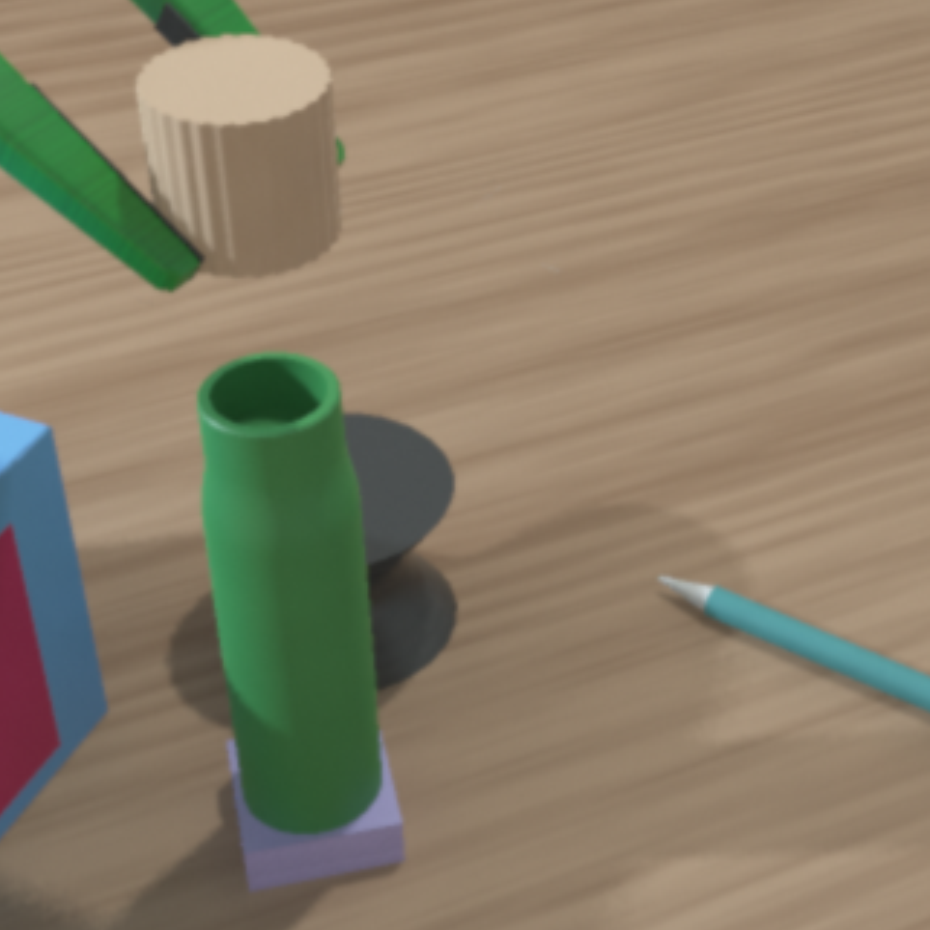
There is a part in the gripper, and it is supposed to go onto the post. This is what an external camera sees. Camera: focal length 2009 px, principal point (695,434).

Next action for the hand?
It's lined up and straight, so push it straight on.
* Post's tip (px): (268,391)
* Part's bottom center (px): (250,228)
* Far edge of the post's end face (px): (264,352)
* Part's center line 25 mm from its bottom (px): (236,93)
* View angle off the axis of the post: 53.8 deg
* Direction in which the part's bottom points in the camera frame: [-0.04, 0.79, 0.61]
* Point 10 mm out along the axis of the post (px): (263,345)
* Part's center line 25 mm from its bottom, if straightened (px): (235,93)
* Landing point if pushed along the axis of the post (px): (269,391)
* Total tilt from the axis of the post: 0.2 deg
